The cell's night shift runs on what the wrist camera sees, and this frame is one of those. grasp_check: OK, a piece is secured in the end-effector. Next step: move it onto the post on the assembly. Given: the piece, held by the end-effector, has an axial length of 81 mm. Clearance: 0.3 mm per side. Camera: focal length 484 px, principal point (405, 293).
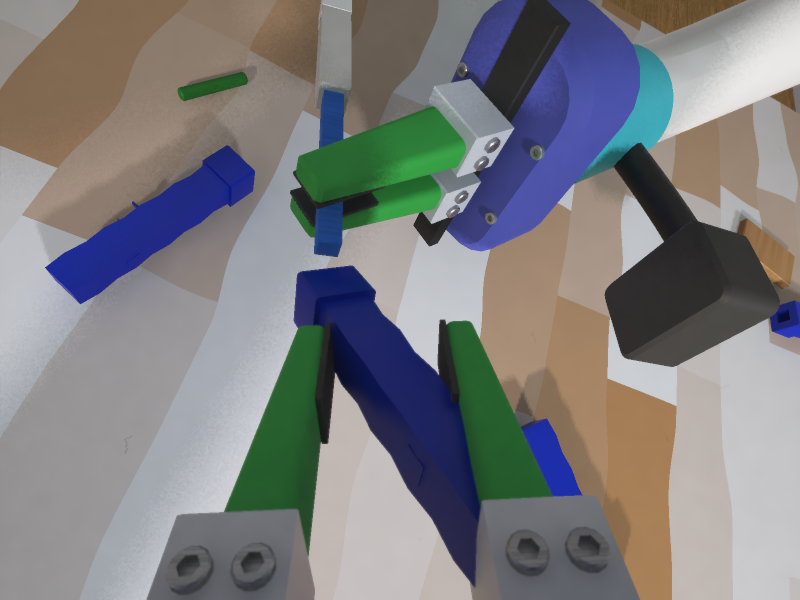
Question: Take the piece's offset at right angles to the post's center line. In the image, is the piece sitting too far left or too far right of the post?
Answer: Left

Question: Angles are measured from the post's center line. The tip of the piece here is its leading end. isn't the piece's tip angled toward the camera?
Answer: no

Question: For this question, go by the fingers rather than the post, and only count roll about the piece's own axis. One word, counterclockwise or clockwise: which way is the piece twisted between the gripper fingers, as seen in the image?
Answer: clockwise

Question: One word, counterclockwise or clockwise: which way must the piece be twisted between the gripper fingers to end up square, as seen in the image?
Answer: counterclockwise

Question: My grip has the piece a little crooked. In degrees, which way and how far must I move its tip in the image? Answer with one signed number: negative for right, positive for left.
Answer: -24°

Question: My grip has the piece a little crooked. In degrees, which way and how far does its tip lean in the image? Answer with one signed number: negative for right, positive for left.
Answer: 24°

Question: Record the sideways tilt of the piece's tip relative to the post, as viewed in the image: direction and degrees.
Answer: Left, 24°

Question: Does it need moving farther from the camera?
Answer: No.

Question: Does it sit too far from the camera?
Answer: Yes.

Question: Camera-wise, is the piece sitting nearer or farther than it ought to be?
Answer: farther
